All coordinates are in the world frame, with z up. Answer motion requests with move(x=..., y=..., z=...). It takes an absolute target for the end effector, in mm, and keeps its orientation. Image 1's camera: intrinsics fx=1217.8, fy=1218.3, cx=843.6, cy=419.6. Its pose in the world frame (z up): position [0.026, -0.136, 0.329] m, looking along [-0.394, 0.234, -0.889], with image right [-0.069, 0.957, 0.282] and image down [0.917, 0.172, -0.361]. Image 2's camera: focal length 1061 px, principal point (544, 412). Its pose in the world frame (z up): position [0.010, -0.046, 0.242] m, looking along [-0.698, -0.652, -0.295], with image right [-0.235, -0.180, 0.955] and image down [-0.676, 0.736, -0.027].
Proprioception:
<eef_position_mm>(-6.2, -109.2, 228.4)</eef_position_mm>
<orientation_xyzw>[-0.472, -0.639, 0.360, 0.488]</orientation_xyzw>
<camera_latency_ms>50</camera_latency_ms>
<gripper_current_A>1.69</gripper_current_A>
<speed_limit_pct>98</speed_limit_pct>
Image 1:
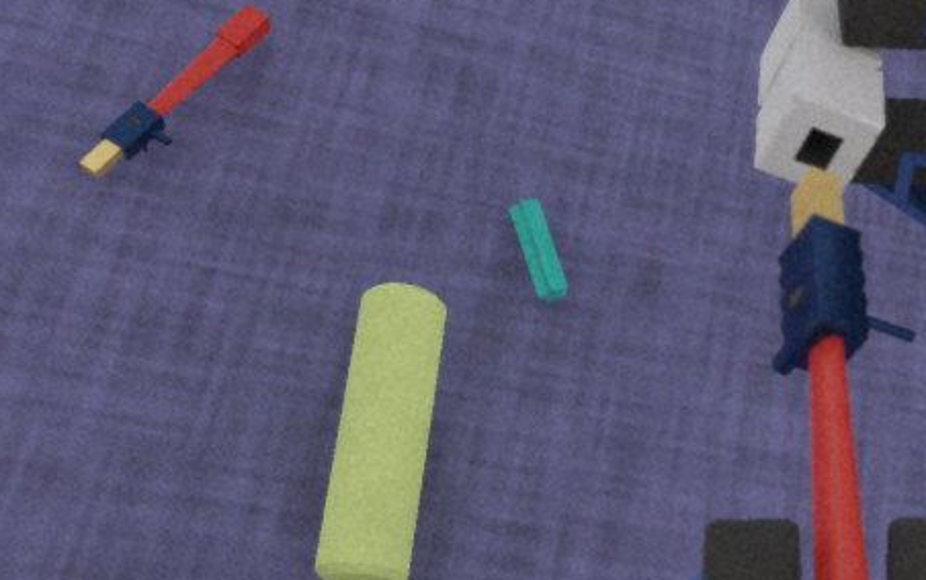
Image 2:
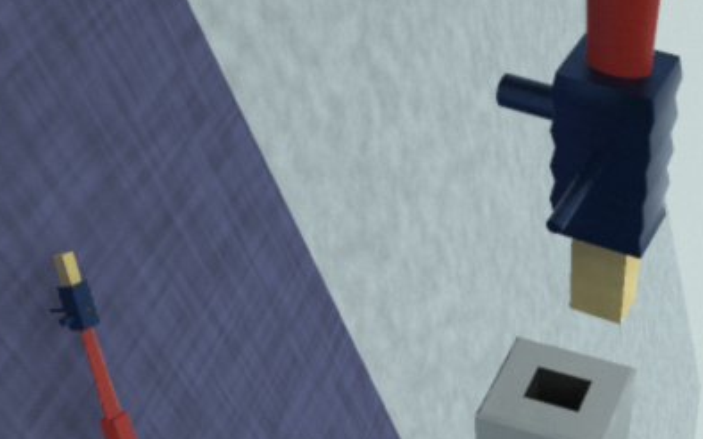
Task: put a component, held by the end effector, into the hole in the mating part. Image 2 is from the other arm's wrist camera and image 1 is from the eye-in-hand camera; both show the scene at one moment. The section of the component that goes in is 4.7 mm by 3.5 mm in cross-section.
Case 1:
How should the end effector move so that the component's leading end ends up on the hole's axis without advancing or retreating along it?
move(x=-5.3, y=-108.0, z=225.2)
